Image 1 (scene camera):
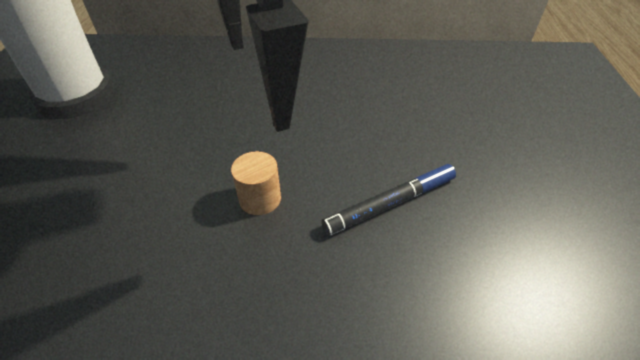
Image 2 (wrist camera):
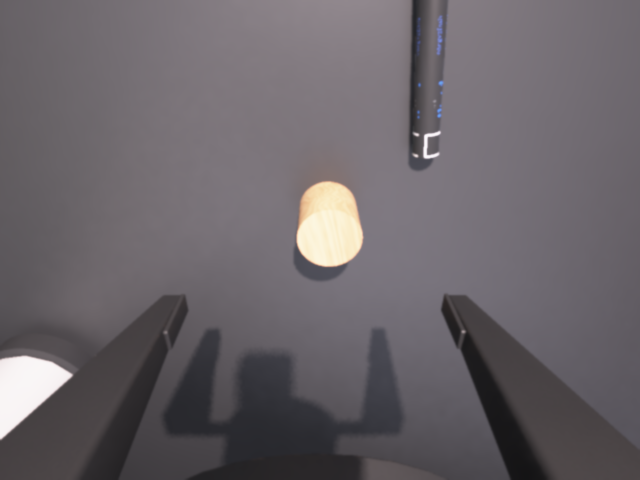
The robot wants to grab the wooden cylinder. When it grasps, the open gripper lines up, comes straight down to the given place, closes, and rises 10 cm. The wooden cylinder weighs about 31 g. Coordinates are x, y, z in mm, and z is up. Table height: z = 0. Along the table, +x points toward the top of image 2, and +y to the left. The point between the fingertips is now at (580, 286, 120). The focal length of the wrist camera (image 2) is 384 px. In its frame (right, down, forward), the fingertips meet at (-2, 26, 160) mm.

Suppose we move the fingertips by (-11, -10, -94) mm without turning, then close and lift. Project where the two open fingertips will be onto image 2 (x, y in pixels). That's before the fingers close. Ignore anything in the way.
(248, 219) and (413, 219)

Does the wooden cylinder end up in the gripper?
Yes.
